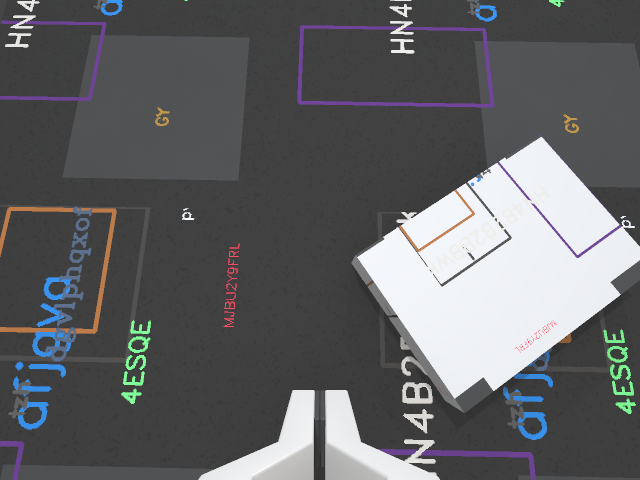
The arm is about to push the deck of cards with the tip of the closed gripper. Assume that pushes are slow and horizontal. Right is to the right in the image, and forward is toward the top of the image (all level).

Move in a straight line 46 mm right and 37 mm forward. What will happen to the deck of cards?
It slides along with almost no turn.
